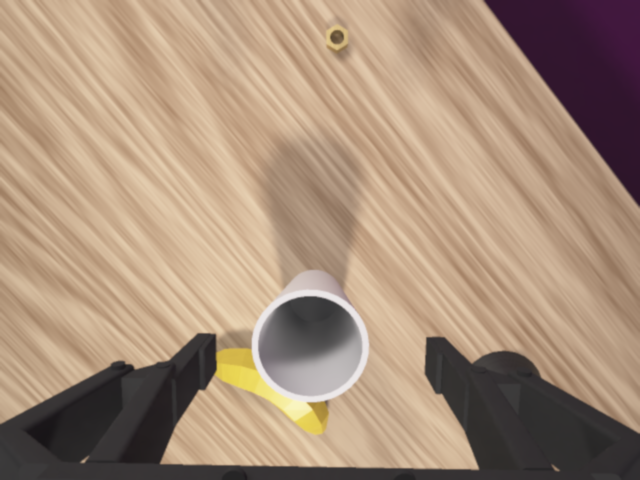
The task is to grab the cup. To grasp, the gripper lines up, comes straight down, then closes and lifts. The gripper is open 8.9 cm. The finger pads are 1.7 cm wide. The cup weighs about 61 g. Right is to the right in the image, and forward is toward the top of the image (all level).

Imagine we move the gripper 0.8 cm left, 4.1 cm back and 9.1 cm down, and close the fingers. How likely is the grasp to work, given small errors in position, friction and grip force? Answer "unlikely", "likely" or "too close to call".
too close to call

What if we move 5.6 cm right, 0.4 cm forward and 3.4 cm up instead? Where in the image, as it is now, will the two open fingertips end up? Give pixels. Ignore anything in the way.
(354, 380) and (614, 384)

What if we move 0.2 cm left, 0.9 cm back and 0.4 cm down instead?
(215, 367) and (417, 371)
